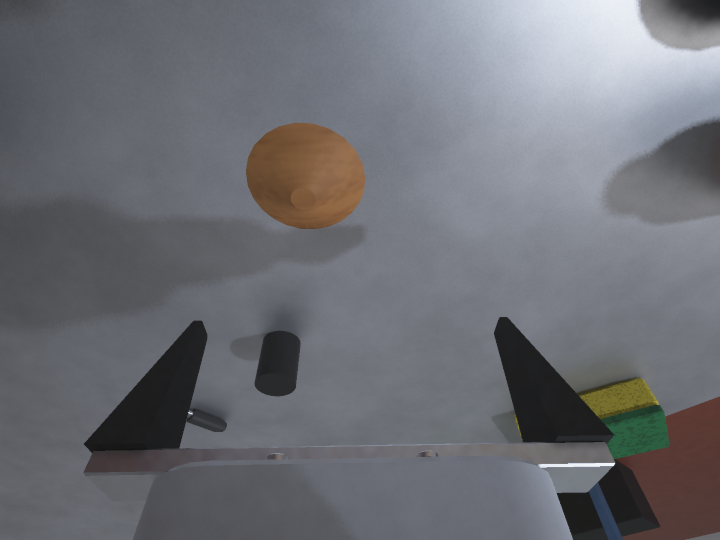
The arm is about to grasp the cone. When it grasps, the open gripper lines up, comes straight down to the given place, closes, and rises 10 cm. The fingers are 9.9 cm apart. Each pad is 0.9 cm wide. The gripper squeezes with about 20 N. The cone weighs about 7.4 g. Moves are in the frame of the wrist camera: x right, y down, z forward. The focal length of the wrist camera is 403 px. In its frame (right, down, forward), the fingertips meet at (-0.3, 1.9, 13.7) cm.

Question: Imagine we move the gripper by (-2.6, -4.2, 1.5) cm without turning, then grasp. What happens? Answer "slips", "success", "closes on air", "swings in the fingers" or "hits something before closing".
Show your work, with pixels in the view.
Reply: Open fingertips: (150, 210) and (413, 208)
Their height above the table: 2.7 cm
Way in: clear.
Between the pads: nothing. They close 1.3 cm short of it.
Answer: closes on air

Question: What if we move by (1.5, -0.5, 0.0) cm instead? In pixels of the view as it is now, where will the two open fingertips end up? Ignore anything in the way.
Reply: (249, 314) and (540, 311)

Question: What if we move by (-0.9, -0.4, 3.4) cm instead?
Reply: (215, 307) and (449, 304)

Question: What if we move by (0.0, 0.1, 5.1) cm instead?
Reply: (246, 314) and (459, 312)
